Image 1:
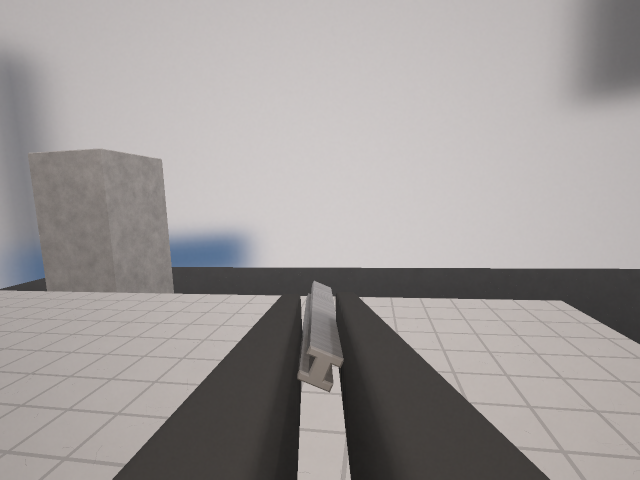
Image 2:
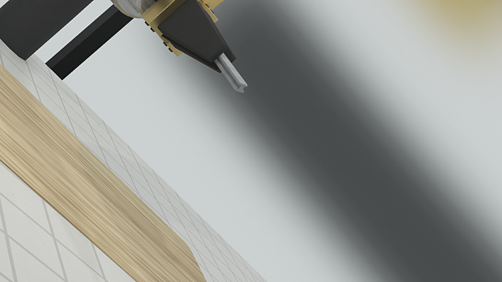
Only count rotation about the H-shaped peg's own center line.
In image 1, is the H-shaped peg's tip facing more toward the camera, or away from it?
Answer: Away
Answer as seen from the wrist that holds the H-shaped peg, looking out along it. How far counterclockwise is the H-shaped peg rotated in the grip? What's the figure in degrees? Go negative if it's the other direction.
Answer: -25
